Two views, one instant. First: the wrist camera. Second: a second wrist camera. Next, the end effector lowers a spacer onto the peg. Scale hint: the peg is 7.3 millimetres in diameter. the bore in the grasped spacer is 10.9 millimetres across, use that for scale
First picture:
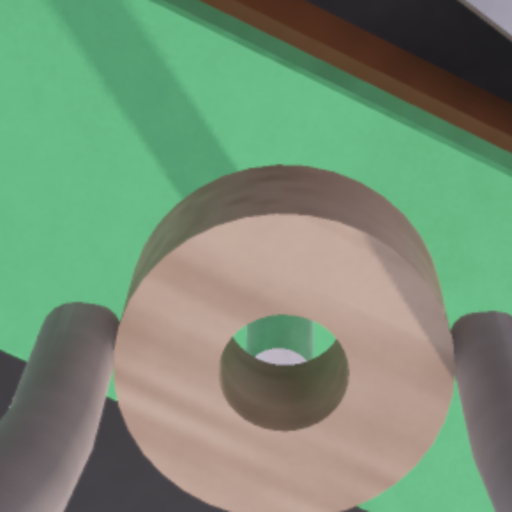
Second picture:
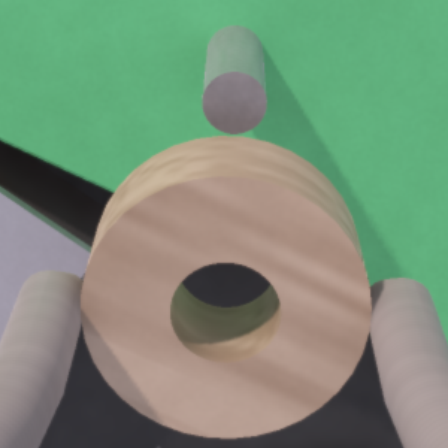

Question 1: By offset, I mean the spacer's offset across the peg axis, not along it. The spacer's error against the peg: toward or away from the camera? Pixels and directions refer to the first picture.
Toward

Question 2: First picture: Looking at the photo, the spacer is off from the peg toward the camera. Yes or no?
Yes

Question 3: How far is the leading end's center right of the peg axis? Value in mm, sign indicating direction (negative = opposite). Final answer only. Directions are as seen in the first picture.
0
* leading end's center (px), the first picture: (285, 311)
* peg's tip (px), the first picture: (278, 380)
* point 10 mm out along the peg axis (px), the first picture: (277, 427)
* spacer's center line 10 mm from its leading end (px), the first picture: (284, 360)
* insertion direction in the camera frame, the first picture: [0.02, -0.39, 0.92]
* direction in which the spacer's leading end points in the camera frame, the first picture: [0.02, -0.39, 0.92]
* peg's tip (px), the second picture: (234, 103)
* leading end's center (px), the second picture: (226, 261)
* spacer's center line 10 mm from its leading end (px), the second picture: (225, 302)
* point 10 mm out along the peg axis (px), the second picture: (234, 130)
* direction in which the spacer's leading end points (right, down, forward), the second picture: [0.02, -0.39, 0.92]
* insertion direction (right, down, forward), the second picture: [0.02, -0.39, 0.92]
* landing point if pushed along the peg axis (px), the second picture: (227, 216)
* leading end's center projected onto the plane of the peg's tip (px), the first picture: (286, 257)

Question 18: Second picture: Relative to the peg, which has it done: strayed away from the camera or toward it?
away

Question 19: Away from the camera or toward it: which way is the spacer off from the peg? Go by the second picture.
away
